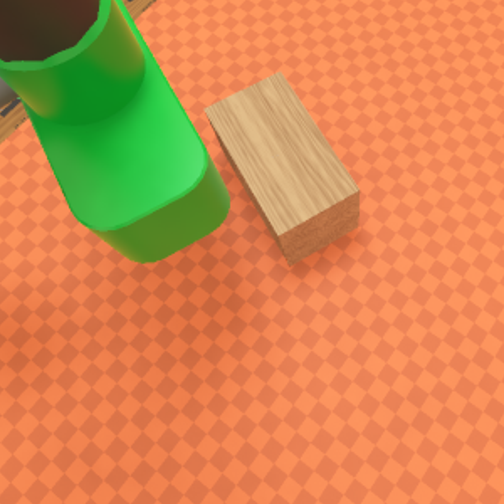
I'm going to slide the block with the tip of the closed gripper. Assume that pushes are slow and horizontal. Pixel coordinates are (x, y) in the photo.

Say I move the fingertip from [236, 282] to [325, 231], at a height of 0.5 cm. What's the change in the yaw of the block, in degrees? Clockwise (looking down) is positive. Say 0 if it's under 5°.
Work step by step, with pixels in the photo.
In the photo, it goes mostly right.
The center of mass is at [285, 171]. Projected to the push's height, it's at [289, 187].
The push's line passes below the center of mass.
Pushing right, below the center of mass, turns it counterclockwise.
Answer: -38
